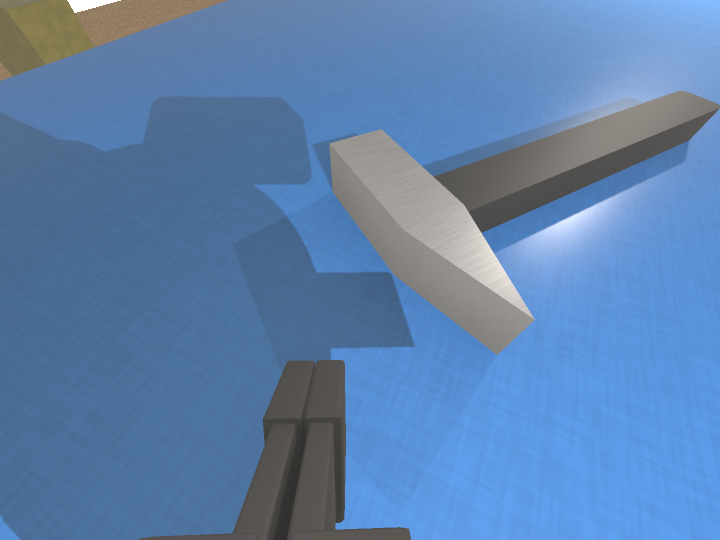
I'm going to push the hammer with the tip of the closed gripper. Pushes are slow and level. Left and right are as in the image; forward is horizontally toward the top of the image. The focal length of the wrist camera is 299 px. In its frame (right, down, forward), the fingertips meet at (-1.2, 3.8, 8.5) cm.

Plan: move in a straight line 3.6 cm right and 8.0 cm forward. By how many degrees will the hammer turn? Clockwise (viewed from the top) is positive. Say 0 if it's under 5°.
0

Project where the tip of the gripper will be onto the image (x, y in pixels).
(414, 211)

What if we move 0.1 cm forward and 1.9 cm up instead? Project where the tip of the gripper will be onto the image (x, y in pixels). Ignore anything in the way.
(309, 379)

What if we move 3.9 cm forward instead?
(326, 288)

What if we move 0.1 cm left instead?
(312, 401)
